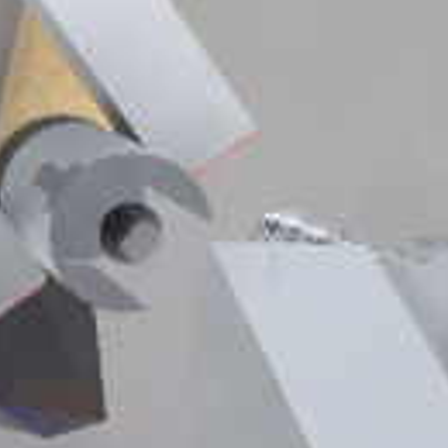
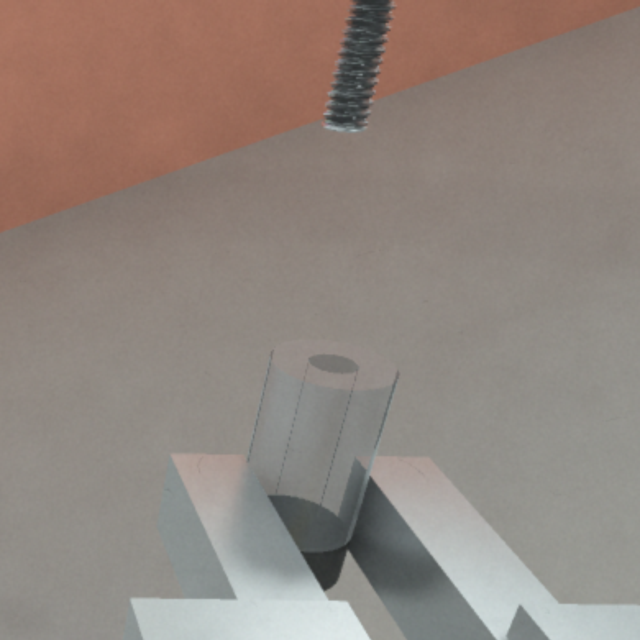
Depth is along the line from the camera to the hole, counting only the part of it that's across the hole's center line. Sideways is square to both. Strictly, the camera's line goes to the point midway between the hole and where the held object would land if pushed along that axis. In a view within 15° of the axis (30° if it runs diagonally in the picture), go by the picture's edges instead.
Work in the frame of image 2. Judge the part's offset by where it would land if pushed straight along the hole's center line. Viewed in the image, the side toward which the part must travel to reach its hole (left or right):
Right
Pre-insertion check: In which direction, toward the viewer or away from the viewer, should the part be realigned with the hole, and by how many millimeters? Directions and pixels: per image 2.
Away from the viewer, 3.0 mm
